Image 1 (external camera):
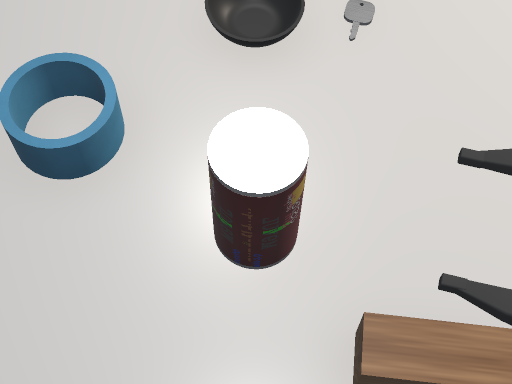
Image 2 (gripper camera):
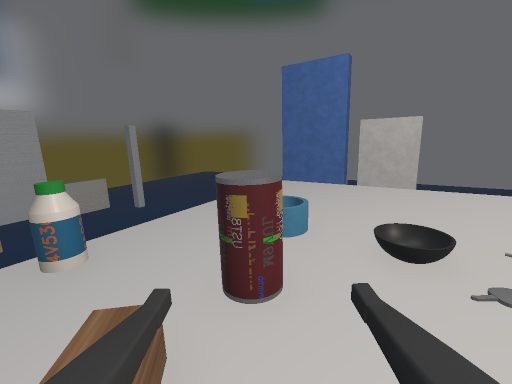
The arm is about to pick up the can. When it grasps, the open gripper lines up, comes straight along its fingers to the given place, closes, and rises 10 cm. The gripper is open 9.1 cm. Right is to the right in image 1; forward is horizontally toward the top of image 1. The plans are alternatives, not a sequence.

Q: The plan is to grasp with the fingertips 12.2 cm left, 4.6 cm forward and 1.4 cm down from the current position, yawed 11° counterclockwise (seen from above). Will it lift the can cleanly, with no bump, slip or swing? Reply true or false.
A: false

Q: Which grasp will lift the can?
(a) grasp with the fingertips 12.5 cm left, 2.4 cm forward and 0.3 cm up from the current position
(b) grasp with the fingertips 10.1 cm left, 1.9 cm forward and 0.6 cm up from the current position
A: (a)

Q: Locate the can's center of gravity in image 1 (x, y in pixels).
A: (256, 193)
